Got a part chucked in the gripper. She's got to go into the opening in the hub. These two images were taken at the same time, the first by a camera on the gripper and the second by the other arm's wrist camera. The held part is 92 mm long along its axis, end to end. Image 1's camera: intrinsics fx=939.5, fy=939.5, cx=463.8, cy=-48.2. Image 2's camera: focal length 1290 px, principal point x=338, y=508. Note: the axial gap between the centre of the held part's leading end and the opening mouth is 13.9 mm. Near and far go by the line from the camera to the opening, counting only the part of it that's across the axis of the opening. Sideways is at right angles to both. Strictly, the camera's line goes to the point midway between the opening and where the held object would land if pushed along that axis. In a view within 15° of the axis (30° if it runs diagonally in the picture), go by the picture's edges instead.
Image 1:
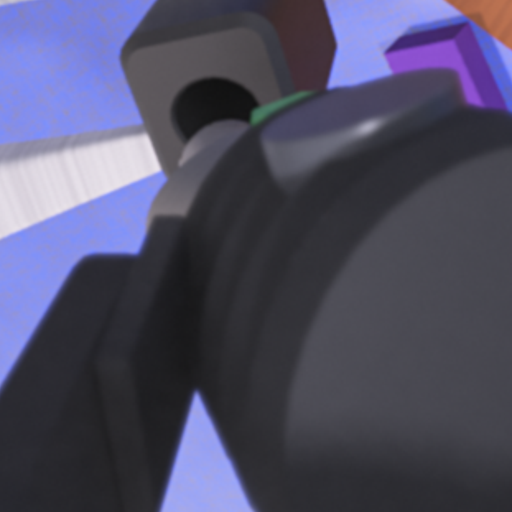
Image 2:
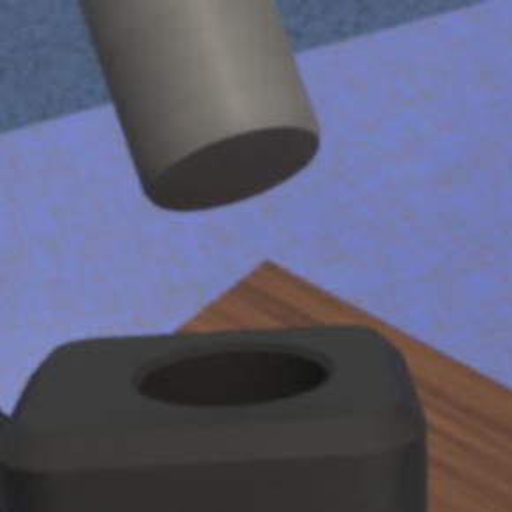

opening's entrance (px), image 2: x=233, y=372
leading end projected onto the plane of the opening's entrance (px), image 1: x=245, y=118
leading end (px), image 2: x=235, y=171
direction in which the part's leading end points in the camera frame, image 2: [0.33, 0.94, -0.09]
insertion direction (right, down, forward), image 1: [-0.02, -0.35, 0.94]

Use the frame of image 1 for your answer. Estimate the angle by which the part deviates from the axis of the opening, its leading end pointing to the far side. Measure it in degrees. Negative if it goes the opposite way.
31
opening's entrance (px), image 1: x=217, y=118
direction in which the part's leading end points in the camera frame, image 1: [-0.43, 0.05, 0.90]
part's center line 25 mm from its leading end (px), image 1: x=266, y=197
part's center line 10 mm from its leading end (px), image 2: x=192, y=47
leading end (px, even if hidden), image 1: x=226, y=166
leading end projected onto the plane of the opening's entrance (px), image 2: x=248, y=353
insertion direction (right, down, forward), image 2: [0.04, 0.91, 0.41]
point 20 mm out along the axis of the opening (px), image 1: x=185, y=190

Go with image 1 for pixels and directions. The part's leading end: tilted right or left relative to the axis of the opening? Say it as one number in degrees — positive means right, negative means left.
-13

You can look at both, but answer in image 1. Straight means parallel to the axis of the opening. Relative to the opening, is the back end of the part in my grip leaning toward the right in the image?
Yes

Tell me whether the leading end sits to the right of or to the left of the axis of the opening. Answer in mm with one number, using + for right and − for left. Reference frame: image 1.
4.1

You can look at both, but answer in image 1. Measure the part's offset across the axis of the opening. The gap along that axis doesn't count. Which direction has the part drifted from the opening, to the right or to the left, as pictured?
It has drifted to the right.
